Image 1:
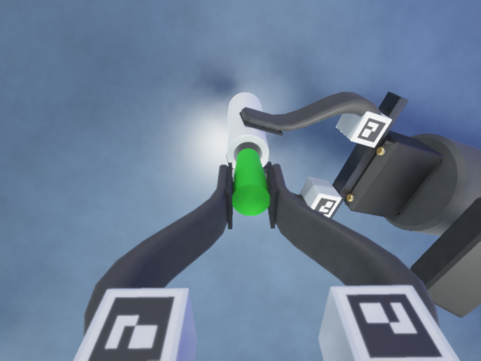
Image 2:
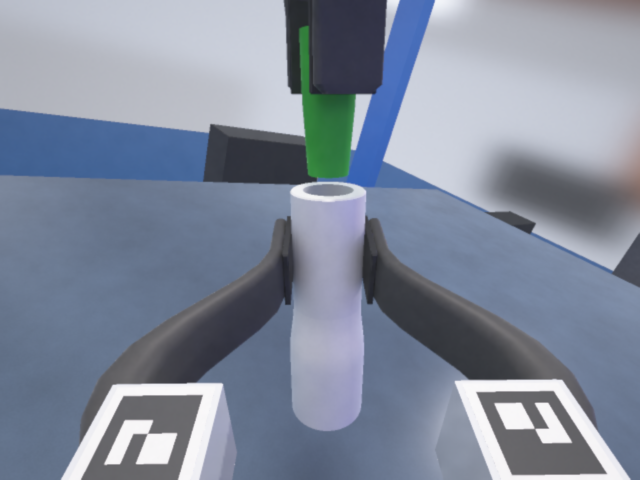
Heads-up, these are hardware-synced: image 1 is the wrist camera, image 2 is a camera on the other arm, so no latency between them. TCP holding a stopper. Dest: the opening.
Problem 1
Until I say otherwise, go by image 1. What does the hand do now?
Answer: It's lined up and straight, so slide it straight in.

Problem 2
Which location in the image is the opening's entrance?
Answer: (247, 155)

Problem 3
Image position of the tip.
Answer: (248, 159)

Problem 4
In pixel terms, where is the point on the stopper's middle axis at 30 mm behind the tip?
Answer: (250, 194)

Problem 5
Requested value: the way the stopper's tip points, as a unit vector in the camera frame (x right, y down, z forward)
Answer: [-0.01, -0.52, 0.86]

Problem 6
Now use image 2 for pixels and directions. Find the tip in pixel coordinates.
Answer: (328, 174)

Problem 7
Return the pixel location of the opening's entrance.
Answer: (328, 189)

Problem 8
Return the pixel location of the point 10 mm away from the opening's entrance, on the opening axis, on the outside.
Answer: (328, 152)

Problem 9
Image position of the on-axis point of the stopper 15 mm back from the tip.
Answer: (328, 115)

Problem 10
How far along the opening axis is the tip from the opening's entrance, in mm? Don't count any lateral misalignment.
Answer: 4.3 mm

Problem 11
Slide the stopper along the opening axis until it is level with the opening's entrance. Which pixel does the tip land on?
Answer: (328, 189)

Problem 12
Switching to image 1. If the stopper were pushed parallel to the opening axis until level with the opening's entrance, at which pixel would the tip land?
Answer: (247, 155)

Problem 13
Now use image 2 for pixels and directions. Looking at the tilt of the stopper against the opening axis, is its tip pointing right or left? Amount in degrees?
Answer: 0 degrees
